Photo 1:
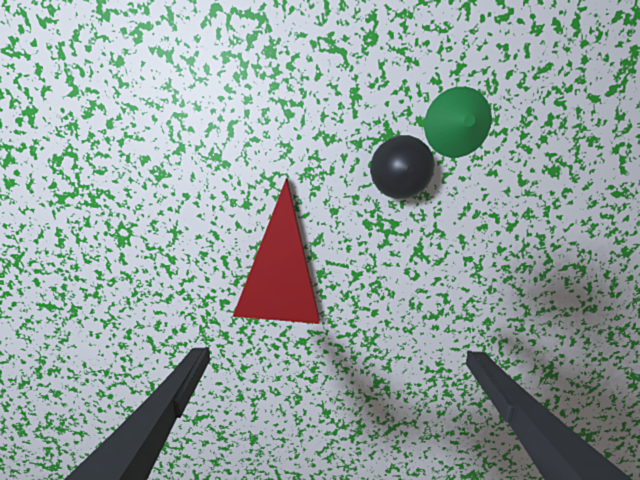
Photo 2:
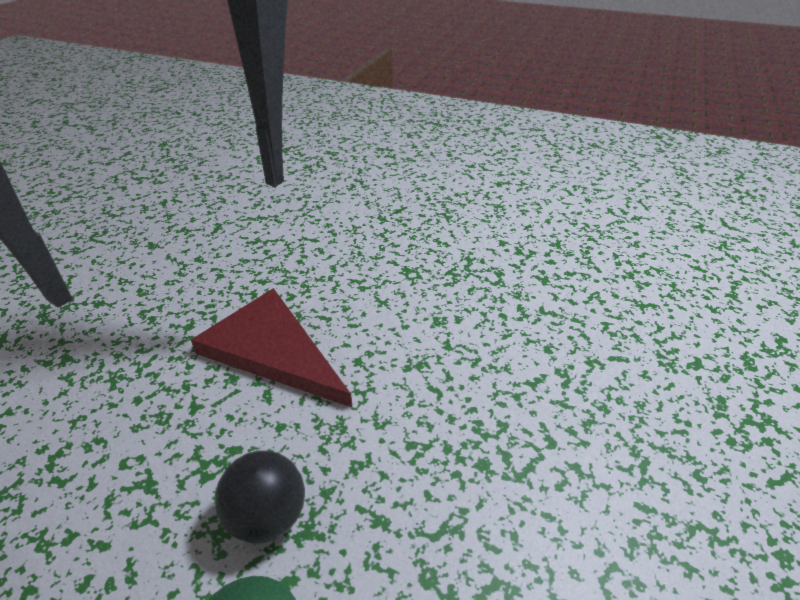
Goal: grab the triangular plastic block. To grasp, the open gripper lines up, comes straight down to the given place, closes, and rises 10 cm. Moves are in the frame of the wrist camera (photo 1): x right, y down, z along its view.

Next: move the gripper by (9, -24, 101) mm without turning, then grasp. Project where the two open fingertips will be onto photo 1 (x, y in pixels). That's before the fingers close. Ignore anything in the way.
(268, 272) and (415, 275)

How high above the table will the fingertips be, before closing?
5 mm

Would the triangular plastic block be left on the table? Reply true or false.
true
